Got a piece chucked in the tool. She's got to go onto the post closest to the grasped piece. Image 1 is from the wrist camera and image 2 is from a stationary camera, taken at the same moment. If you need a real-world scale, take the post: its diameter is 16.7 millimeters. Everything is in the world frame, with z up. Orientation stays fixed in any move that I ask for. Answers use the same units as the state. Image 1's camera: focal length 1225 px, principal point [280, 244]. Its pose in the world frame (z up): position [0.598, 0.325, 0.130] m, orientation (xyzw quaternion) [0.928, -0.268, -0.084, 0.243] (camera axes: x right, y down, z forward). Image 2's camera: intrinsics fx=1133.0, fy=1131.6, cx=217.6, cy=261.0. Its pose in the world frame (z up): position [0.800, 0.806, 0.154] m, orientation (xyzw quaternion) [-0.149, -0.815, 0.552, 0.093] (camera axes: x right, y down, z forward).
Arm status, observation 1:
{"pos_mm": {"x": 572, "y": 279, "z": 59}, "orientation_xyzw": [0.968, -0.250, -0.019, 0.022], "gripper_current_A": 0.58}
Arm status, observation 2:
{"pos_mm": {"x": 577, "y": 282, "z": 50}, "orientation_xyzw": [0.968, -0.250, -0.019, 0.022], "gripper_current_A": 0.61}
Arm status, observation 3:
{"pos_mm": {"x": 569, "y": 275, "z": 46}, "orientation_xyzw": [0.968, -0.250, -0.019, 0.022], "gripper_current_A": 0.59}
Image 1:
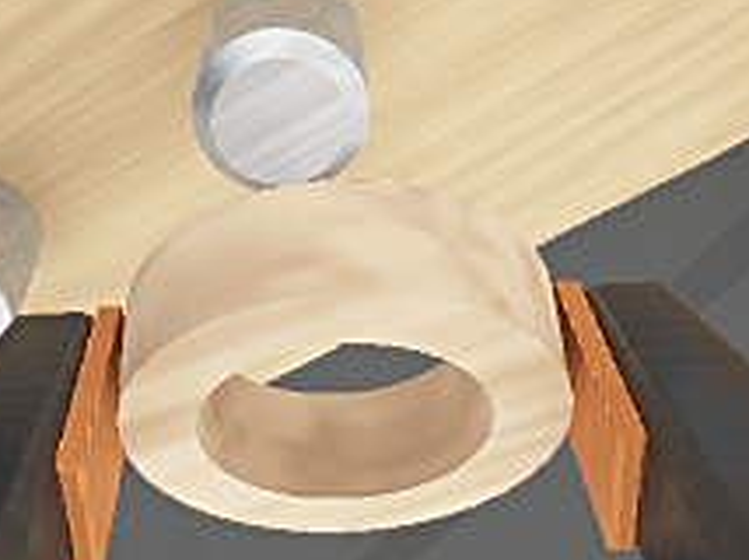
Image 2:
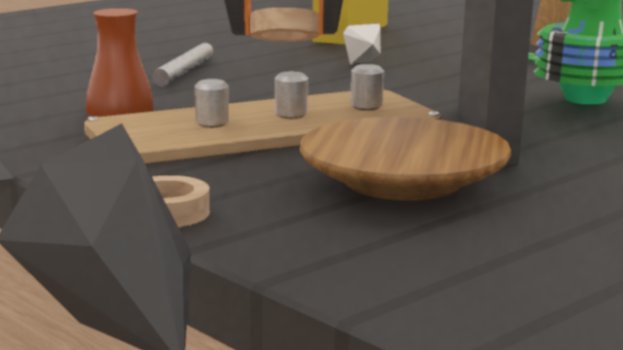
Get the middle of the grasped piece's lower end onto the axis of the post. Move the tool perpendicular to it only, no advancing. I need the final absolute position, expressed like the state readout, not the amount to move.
{"x": 570, "y": 286, "z": 46}

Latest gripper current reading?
0.59 A

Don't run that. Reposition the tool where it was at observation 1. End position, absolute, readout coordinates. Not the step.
{"x": 572, "y": 279, "z": 59}
